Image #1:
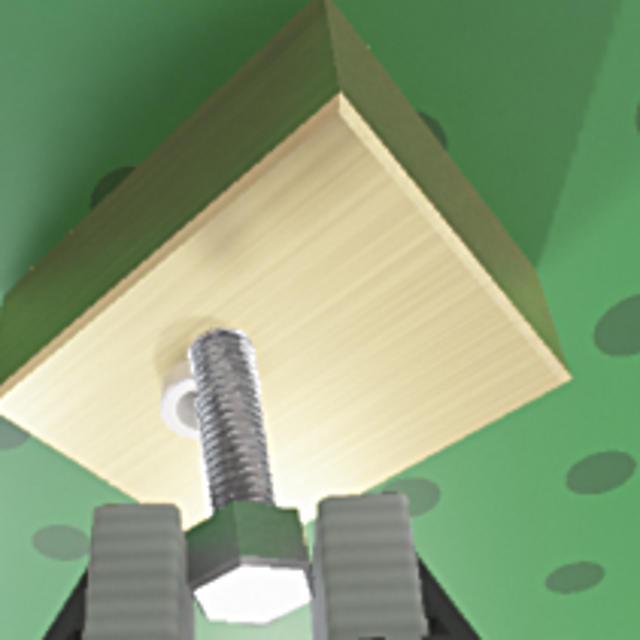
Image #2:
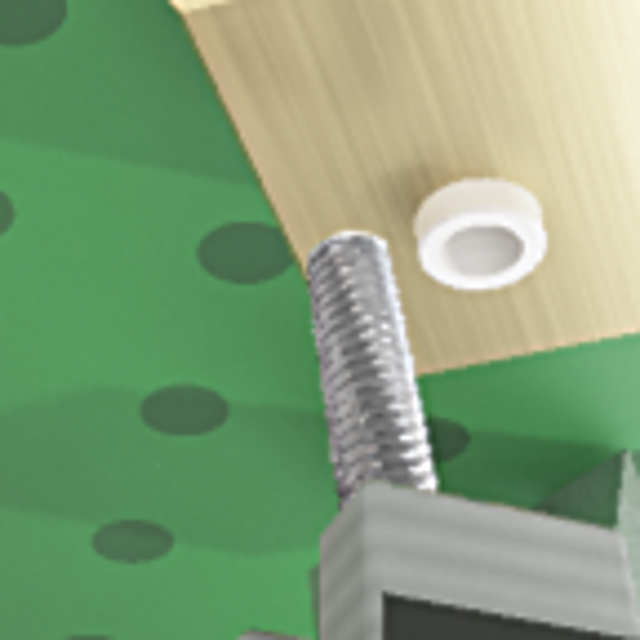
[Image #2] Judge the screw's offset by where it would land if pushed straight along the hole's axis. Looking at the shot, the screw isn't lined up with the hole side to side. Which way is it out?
Left
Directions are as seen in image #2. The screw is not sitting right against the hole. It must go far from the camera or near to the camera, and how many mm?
Far from the camera, by 10.6 mm.
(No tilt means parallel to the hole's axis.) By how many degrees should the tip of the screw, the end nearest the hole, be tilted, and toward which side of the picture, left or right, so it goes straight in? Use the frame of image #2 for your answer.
6.9° to the right
